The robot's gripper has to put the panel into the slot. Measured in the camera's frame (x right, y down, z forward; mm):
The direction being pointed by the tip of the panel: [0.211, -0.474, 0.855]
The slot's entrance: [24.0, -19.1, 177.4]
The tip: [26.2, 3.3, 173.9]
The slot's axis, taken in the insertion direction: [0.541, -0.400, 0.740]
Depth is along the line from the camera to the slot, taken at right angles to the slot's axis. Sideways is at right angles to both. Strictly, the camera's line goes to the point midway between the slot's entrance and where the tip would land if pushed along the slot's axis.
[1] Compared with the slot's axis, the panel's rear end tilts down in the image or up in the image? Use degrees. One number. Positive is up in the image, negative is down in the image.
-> -16
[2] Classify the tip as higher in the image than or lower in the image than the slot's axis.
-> lower
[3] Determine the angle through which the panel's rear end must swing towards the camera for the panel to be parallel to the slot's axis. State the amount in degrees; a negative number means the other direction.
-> -13
